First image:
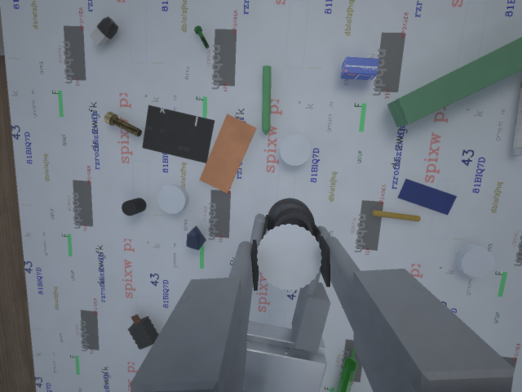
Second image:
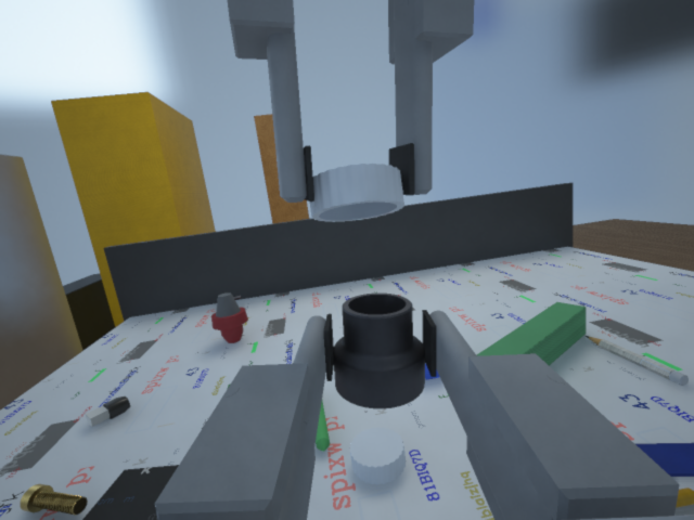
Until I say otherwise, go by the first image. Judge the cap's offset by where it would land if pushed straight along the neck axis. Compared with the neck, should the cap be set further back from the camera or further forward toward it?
Further back

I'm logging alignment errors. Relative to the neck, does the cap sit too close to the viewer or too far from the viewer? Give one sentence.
It sits too close to the viewer.

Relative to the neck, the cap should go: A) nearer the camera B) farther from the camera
B

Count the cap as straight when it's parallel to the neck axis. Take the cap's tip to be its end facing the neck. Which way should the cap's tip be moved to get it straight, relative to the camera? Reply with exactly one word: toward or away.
toward

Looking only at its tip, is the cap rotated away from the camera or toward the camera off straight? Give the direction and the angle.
Away from the camera, 17°

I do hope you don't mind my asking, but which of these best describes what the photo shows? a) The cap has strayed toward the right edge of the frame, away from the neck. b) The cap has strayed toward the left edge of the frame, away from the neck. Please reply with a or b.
b
